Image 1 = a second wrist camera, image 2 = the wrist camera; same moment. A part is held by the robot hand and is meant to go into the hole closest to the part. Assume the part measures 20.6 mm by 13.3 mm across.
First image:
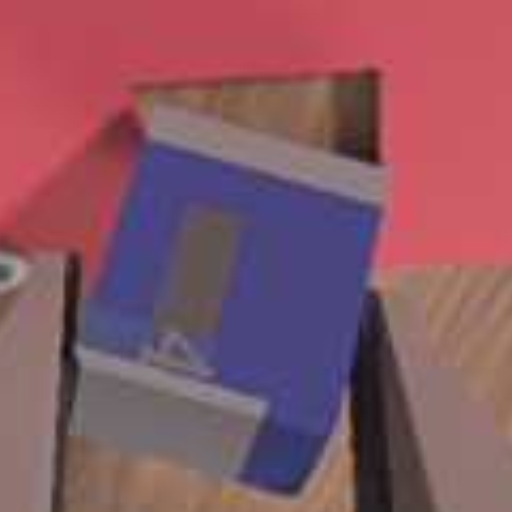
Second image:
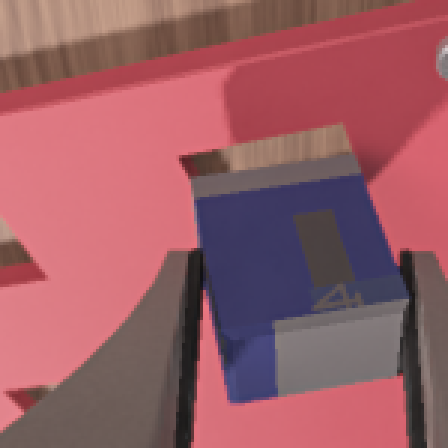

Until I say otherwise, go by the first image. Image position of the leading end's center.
(260, 175)
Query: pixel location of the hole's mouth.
(259, 136)
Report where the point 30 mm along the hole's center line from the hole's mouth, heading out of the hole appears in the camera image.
(265, 419)
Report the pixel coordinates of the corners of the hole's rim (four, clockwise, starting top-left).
(126, 85), (382, 68), (382, 183), (147, 197)
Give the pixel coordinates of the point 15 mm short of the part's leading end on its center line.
(222, 314)
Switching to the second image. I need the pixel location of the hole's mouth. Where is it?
(275, 178)
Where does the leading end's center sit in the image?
(272, 200)
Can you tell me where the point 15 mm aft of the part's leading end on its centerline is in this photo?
(297, 284)
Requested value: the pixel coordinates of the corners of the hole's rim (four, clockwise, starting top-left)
(177, 156), (343, 123), (368, 199), (214, 227)
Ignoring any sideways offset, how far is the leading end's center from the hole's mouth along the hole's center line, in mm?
4.2 mm
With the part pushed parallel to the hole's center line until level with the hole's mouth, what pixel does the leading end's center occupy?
(273, 176)
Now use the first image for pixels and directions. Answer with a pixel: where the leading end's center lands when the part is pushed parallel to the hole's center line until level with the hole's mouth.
(260, 140)
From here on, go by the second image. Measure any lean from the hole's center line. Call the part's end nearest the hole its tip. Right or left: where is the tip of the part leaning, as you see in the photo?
left
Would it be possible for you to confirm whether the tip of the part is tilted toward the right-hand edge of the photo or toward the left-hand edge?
It is tilted toward the left-hand edge.
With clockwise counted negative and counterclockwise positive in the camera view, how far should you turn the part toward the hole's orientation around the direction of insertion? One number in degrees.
+15°
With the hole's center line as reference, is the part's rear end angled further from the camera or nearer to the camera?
Nearer
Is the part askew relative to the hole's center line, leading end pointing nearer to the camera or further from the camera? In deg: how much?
6° further
